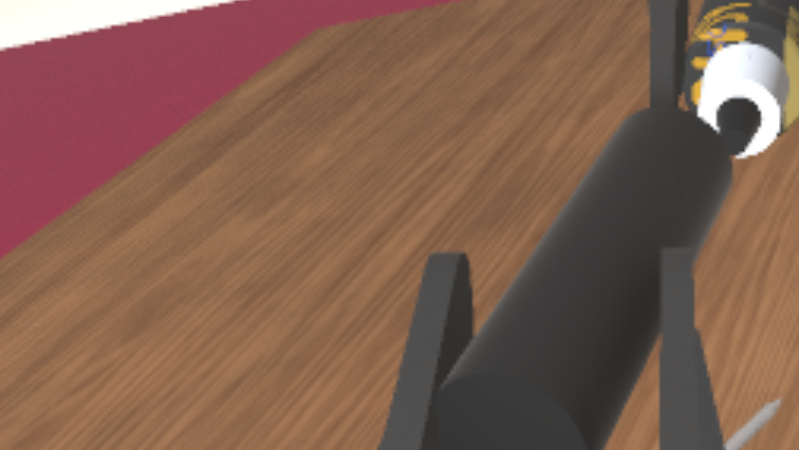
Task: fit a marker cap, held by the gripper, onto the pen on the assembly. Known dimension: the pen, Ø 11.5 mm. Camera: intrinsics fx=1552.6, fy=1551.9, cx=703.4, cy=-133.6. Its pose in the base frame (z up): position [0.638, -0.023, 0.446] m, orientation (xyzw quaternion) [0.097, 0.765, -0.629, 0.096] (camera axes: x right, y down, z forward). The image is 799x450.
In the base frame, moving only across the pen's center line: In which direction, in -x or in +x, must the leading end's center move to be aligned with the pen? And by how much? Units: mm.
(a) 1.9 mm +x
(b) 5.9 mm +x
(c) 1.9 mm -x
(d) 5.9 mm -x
d
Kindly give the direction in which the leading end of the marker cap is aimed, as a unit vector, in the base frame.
[-0.28, -0.96, 0.02]
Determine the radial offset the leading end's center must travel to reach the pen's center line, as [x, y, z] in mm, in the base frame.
[-5.9, 0.8, -2.8]
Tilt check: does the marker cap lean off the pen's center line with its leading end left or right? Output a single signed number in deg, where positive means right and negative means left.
7
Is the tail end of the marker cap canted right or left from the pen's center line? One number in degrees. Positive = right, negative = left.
-7
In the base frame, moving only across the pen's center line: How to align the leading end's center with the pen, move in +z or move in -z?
-z
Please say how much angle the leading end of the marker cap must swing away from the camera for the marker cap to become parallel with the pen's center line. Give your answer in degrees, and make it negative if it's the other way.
4
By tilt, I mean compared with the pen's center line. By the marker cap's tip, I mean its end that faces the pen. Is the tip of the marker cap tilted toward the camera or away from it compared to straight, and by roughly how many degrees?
Toward the camera, 4°
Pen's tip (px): [734, 142]
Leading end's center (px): [670, 164]
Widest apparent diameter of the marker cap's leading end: 129 px
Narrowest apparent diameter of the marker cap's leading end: 111 px
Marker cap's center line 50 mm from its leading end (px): [515, 432]
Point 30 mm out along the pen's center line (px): [709, 262]
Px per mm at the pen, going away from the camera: 7.7
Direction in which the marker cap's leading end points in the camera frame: [0.24, -0.27, 0.93]
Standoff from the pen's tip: 9.2 mm
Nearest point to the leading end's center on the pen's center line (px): [727, 175]
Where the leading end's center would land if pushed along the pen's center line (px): [680, 131]
